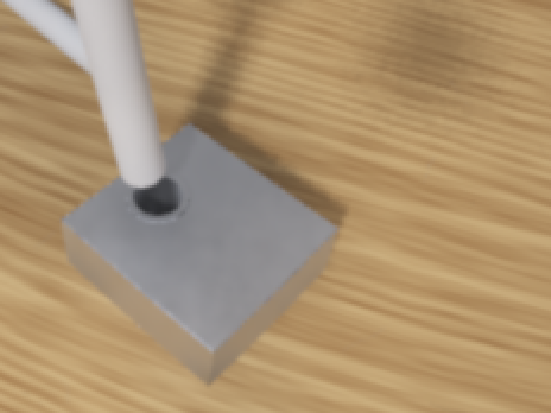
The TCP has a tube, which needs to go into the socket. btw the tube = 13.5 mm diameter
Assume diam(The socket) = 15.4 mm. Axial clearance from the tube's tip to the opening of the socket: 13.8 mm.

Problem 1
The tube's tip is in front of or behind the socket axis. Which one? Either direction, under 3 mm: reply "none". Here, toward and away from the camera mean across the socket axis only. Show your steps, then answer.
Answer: Lower end at (142, 167), socket at (158, 195)
Gap along the axis ≈ 13.8 mm
Pushed straight in, it lands at (143, 195)
Its miss has a component of 0.1 px toward the viewer
Scale that way ≈ 2.59 px/mm
Offset = 0.1 / 2.59 = 0.0 mm
Answer: none

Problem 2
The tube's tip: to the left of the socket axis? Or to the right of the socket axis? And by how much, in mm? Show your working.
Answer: Lower end at (142, 167), socket at (158, 195)
Gap along the axis ≈ 13.8 mm
Pushed straight in, it lands at (143, 195)
Its miss has a component of 14.6 px to the left
Scale that way ≈ 3.26 px/mm
Offset = 14.6 / 3.26 = 4.5 mm
Answer: Left, 4.5 mm

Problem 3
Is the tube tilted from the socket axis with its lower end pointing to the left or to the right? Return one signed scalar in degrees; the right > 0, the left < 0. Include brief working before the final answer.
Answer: Lower end at (142, 167)
50 mm back along its center line: (115, 55)
If it were straight, that would be at (140, 39)
The difference has a component of 25.0 px to the left
At about 4.09 px/mm, that's 25.0 / 4.09 = 6.1 mm
Its rear end leans asin(6.1 / 50) = 7° that way, so its lower end points to the right
Answer: 7

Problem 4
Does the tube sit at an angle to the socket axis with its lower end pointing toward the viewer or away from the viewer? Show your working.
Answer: If it were straight, the tube would be seen about 39° from end-on
It's seen about 34° from end-on
Its rear end leans 39 - 34 = 5° toward the viewer, so its lower end points away from the viewer
Answer: Away

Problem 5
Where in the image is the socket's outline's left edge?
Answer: (133, 195)
